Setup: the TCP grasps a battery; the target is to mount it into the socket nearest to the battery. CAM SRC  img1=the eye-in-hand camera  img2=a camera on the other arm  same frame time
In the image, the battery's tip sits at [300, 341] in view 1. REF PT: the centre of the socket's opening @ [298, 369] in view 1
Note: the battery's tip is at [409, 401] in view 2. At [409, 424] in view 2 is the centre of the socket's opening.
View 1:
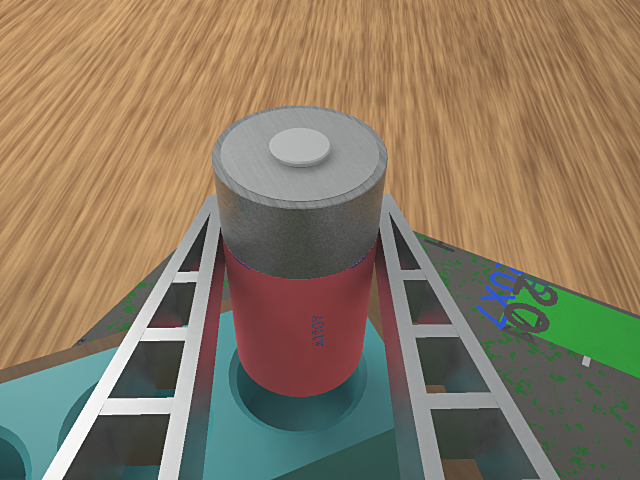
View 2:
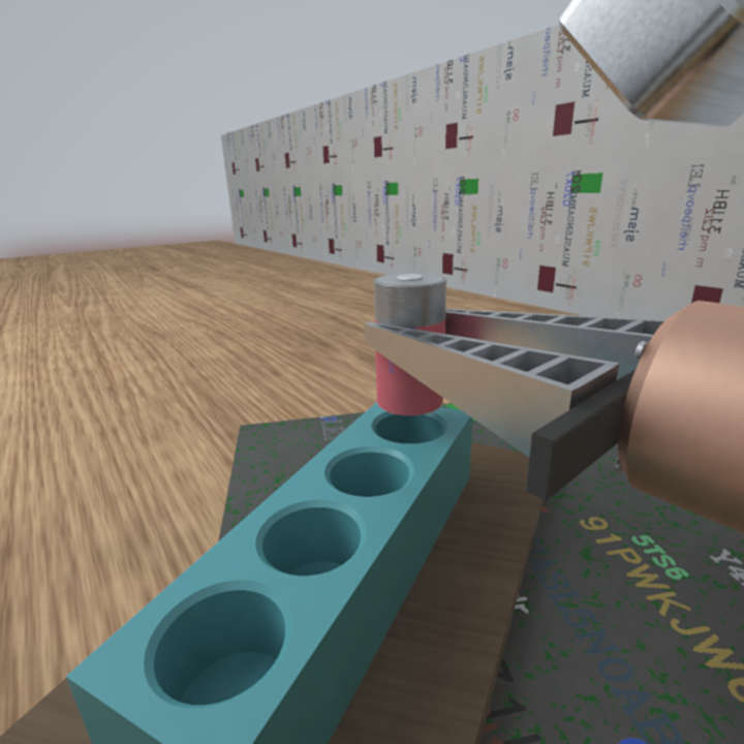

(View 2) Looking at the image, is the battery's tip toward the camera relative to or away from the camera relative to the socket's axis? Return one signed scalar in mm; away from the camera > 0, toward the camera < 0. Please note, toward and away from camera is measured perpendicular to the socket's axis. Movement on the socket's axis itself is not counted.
0.6
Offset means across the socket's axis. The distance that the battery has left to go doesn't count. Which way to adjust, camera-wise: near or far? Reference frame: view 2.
Near.
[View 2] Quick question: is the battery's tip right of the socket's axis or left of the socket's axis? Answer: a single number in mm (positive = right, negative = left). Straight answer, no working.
0.3
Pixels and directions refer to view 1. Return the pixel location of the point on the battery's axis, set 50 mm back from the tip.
[300, 195]
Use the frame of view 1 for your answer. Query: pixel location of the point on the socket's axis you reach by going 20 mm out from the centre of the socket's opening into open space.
[297, 326]
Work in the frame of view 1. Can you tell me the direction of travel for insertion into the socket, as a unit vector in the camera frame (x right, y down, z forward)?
[-0.02, 0.72, 0.70]
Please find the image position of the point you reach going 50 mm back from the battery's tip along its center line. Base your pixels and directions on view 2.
[409, 302]
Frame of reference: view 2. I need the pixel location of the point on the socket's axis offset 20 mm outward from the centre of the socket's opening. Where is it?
[409, 388]
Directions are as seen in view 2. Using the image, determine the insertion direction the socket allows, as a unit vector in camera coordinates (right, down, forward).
[0.03, 0.93, 0.37]
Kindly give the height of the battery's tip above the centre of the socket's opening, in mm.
12.9 mm
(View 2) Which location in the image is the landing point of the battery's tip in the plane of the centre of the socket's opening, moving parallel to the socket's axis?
[409, 424]
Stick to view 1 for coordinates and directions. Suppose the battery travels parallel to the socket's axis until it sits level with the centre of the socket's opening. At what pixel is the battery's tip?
[300, 368]
